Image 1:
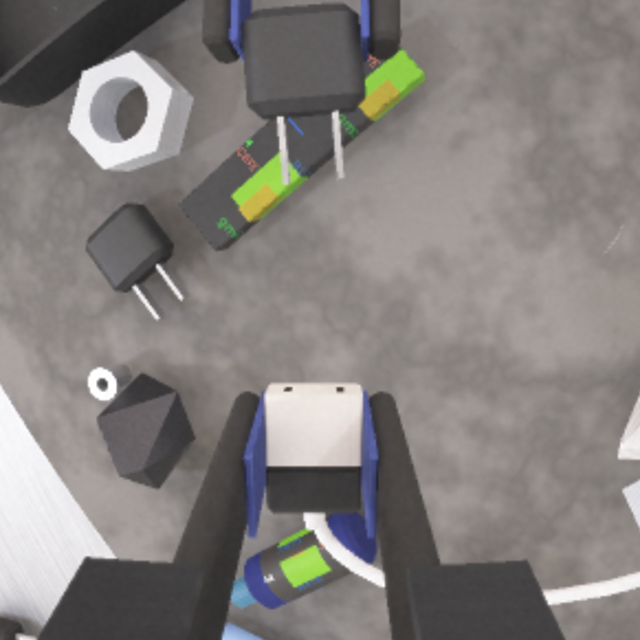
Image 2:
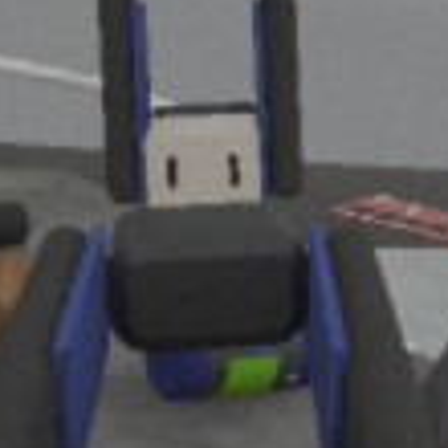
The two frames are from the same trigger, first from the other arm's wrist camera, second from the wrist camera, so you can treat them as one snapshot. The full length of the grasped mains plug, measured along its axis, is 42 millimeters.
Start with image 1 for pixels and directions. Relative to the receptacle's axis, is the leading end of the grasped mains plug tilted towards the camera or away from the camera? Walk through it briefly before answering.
Leading end at (313, 182)
30 mm back along its center line: (303, 58)
If it were straight, that would be at (314, 61)
The difference has a component of 4.4 px towards the camera
At about 1.27 px/mm, that's 4.4 / 1.27 = 3.5 mm
Its back end leans asin(3.5 / 30) = 7° that way, so its leading end points away from the camera
Final answer: away
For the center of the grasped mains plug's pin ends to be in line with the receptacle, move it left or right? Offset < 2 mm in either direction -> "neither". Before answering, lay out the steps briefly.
Leading end at (313, 182), receptacle at (314, 389)
Gap along the axis ≈ 49.8 mm
Pushed straight in, it lands at (313, 392)
Its miss has a component of 0.2 px left
Scale that way ≈ 4.14 px/mm
Offset = 0.2 / 4.14 = 0.0 mm
Final answer: neither
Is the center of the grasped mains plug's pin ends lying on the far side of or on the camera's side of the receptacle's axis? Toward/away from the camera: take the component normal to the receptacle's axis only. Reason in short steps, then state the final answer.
Image 1: leading end at (313, 182), receptacle at (314, 389)
Image 2: leading end at (195, 231), receptacle at (203, 171)
Let g be the gap along the axis, d the offset away from image 1's camera, and s the offset to the right in image 1
s ≈ -0.1 mm
In image 1 it looks 48.3 mm out along the axis: 0.98 g + 0.18 d = 48.3
In image 2 it looks 10.0 mm out along the axis: 0.28 g + 0.95 d + 0.14 s = 10.0
Solving: g = 50.1 mm, d = -4.2 mm
Final answer: camera's side
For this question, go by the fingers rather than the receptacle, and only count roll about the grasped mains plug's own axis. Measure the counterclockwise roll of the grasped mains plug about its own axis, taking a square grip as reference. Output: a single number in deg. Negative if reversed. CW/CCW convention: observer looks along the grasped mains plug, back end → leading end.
+3
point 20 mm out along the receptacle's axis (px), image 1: (314, 307)
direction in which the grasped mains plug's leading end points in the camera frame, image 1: [0.08, 0.98, 0.19]
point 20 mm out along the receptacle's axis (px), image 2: (200, 201)
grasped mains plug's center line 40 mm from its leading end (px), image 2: (209, 293)
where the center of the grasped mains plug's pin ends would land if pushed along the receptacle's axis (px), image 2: (202, 151)
